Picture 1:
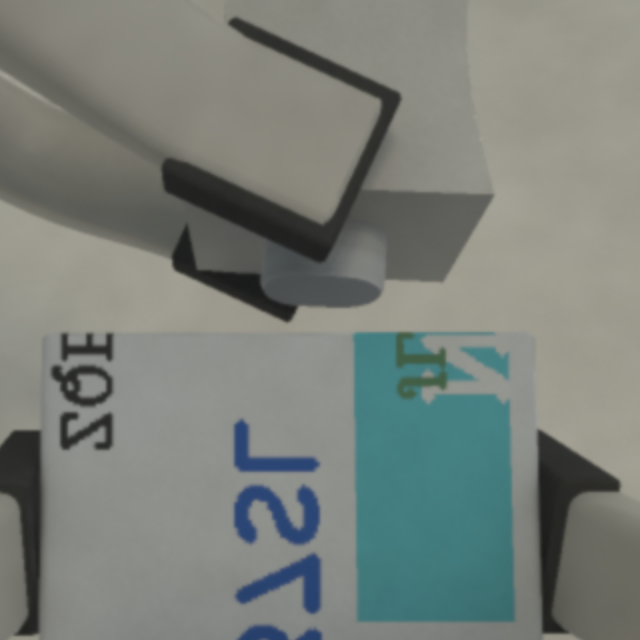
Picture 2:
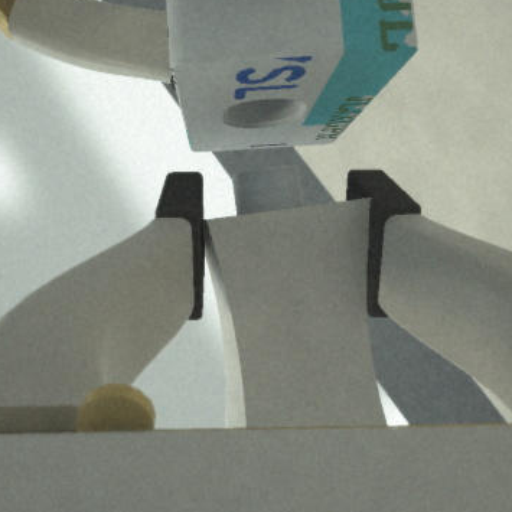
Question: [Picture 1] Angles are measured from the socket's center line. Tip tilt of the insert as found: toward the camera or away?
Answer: As found, the tip is tilted 5° toward the camera.

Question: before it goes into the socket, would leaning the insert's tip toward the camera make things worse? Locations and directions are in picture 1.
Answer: yes

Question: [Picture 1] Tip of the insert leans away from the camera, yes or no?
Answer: No

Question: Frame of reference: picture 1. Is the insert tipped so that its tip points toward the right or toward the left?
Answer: Its tip points toward the left.

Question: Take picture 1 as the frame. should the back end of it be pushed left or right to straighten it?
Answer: left

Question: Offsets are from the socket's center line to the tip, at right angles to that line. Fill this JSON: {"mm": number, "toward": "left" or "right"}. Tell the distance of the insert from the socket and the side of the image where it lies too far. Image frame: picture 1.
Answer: {"mm": 7, "toward": "right"}

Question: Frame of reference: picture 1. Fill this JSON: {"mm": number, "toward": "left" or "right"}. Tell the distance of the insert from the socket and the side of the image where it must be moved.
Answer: {"mm": 7, "toward": "left"}

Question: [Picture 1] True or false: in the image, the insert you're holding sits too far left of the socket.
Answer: False
